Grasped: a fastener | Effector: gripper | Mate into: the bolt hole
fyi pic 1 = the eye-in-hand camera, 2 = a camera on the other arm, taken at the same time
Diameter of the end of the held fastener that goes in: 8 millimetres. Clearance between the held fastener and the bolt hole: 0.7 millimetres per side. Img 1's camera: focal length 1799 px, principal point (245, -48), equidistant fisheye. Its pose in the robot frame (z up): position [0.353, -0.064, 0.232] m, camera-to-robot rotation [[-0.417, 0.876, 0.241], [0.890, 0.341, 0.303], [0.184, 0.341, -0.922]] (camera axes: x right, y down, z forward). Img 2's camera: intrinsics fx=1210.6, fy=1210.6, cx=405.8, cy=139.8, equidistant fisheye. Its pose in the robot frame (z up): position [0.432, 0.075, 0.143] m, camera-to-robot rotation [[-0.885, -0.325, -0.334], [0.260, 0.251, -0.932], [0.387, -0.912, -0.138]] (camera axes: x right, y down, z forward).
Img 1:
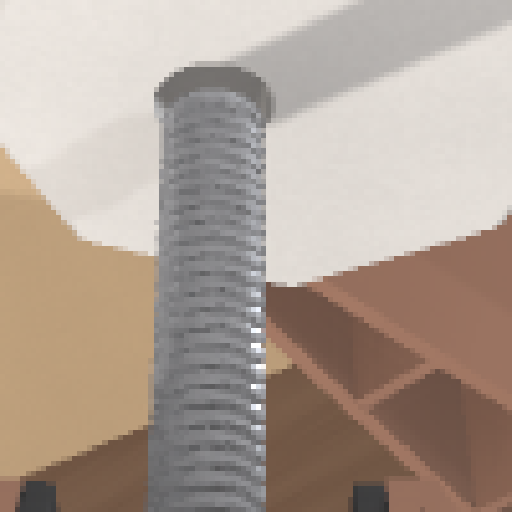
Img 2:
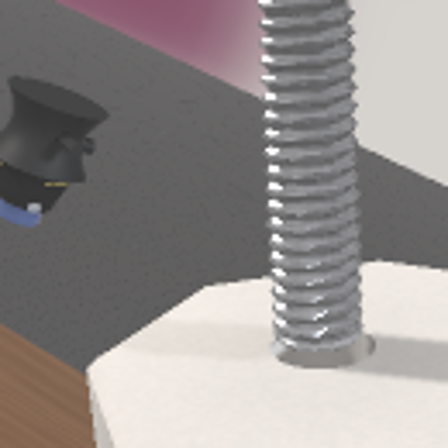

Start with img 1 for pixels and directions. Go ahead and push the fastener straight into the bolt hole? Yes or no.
Yes. It's lined up and straight, so push it straight in.
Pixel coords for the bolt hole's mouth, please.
(213, 105)
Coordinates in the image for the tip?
(213, 121)
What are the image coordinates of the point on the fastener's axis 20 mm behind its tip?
(209, 335)
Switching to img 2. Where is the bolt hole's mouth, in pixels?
(323, 346)
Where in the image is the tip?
(318, 334)
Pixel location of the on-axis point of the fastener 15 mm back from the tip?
(311, 170)
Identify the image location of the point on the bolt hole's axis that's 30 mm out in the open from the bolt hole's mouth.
(312, 6)
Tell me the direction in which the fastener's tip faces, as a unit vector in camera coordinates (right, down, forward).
[0.01, 0.96, 0.27]
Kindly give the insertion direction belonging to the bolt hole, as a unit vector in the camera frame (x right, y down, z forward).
[0.01, 0.97, 0.26]
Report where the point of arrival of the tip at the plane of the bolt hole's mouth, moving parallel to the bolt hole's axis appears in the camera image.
(319, 347)
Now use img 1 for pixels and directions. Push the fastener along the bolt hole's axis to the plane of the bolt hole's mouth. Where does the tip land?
(213, 109)
